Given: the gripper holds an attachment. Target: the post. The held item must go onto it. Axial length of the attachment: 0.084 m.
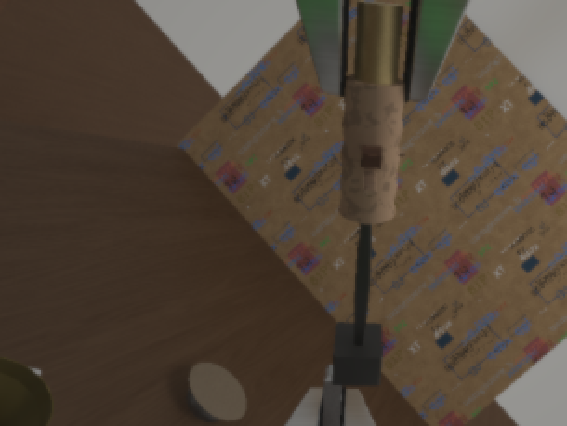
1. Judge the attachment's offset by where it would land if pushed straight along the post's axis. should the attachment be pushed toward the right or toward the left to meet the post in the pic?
toward the left
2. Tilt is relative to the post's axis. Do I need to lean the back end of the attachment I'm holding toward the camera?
No.
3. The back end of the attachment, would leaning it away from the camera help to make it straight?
Yes
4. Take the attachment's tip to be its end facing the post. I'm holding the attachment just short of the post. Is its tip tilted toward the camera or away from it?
Away from the camera.
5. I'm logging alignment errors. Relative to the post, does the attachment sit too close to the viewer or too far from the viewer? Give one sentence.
It sits too close to the viewer.
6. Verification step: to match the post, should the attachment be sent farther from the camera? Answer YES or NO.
YES
